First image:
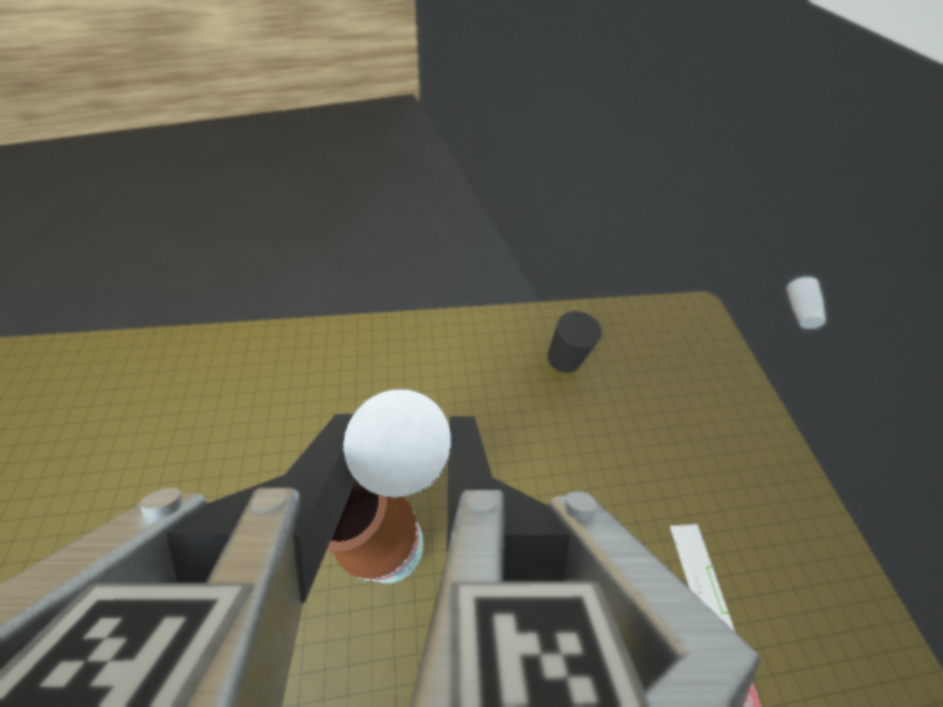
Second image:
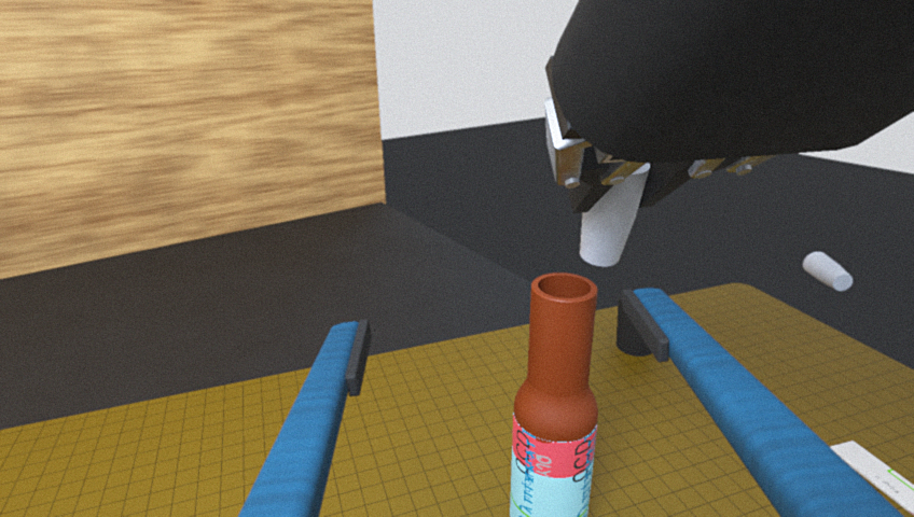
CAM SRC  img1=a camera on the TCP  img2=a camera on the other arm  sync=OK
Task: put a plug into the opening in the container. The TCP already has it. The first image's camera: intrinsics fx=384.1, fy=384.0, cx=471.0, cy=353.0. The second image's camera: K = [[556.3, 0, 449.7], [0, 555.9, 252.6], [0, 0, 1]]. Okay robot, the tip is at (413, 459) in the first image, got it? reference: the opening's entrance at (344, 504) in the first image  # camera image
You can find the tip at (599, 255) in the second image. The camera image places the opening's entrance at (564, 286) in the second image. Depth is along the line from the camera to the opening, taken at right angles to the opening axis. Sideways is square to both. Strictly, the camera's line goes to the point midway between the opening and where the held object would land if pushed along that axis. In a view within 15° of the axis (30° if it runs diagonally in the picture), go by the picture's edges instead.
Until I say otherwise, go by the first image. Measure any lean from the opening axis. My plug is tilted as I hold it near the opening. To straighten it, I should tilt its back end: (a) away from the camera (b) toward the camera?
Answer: a
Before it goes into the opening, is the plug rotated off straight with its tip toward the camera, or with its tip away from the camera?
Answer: It's rotated with its tip away from the camera.
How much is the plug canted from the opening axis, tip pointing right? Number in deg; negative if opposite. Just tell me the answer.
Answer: 6.3
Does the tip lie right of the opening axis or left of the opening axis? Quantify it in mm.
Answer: right, 22.9 mm
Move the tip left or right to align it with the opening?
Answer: left
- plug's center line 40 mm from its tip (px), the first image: (398, 441)
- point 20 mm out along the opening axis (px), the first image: (326, 488)
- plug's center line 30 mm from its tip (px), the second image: (613, 189)
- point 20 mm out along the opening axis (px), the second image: (567, 237)
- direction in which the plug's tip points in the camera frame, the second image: [-0.03, 0.83, 0.56]
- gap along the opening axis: 6.0 mm
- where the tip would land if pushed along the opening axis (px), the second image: (598, 268)
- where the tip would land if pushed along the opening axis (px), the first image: (414, 465)
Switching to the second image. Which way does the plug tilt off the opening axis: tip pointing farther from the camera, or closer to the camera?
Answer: farther
